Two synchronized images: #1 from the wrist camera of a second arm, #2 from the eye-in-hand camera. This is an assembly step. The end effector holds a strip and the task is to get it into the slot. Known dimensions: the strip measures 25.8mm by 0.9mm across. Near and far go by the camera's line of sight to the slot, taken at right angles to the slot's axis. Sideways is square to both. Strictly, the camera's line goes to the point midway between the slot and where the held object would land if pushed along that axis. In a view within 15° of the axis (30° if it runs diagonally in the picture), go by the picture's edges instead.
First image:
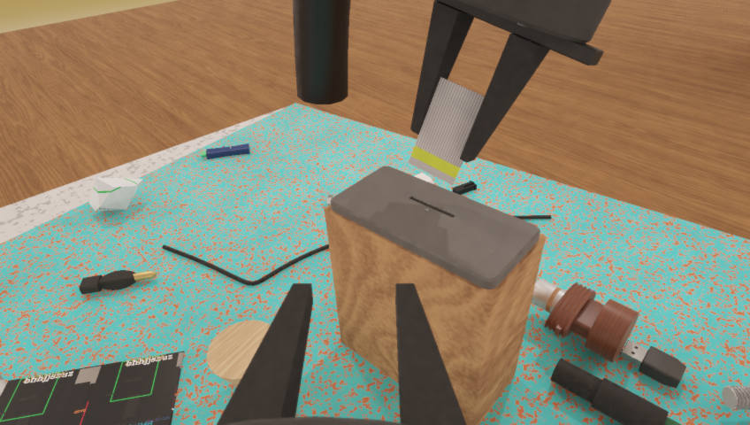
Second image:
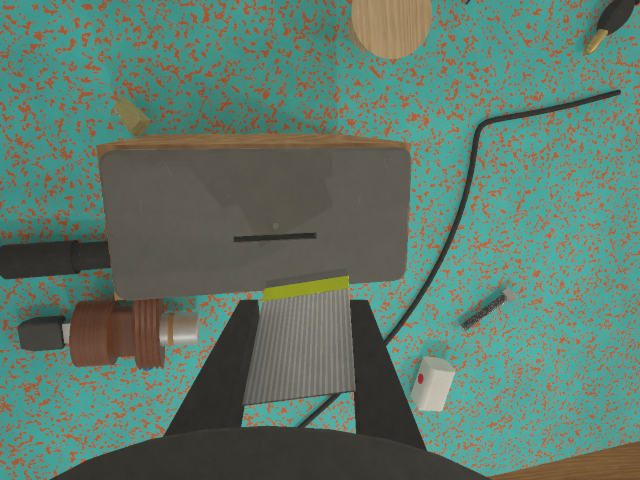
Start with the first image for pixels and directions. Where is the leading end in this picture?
[430, 173]
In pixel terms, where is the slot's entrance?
[431, 206]
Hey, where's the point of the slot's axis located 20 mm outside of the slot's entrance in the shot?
[432, 172]
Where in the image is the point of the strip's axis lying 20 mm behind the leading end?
[444, 138]
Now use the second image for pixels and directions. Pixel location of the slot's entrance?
[275, 237]
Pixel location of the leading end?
[306, 275]
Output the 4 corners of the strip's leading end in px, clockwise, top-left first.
[267, 280], [346, 268], [347, 270], [267, 282]
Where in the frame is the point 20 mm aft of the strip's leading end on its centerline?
[303, 318]
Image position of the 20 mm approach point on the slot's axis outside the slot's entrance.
[282, 255]
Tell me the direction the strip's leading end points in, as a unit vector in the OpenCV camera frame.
[0.00, -0.51, 0.86]
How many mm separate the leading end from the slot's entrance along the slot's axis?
11.5 mm
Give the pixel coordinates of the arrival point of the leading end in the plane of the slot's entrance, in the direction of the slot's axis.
[301, 264]
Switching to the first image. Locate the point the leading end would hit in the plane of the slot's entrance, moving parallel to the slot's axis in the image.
[429, 192]
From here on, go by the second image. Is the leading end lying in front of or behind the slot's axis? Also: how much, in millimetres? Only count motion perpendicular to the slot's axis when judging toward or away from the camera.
12.1 mm behind
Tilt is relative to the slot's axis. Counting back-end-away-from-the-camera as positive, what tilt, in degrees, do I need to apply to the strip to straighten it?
-11.2 degrees
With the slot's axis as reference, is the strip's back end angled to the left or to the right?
Left
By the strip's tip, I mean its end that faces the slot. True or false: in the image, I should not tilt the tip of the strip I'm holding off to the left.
False
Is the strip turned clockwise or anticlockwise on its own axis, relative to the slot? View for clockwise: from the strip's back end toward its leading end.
Anticlockwise
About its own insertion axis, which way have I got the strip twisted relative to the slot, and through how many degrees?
Counterclockwise, through 12.8 degrees.
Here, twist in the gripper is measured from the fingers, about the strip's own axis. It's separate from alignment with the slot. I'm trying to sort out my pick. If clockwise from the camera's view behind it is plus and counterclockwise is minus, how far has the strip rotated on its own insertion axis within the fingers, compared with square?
-10.8°
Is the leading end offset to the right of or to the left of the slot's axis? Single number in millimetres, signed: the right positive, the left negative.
4.1
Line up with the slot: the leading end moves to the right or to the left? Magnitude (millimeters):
4.1 mm left
